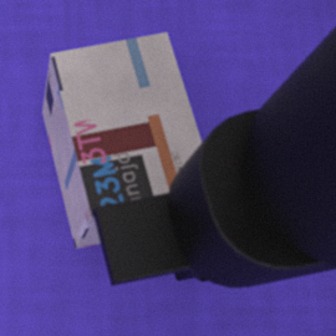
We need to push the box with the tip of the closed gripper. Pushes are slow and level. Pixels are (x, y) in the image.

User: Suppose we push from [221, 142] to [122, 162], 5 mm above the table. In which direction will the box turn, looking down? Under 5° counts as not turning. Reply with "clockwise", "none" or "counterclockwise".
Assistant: none
